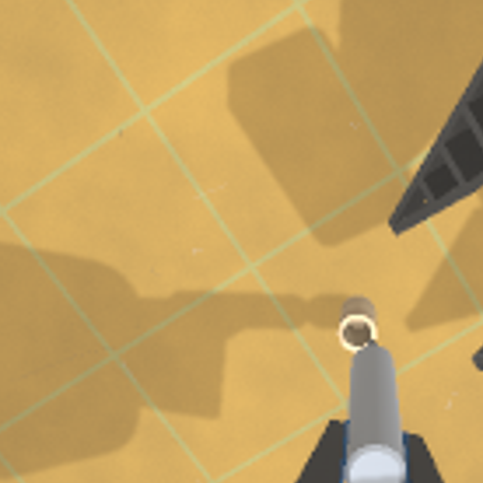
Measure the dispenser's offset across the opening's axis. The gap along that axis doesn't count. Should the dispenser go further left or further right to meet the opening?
left

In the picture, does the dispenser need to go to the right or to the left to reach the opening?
It needs to go to the left.

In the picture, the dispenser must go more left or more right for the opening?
More left
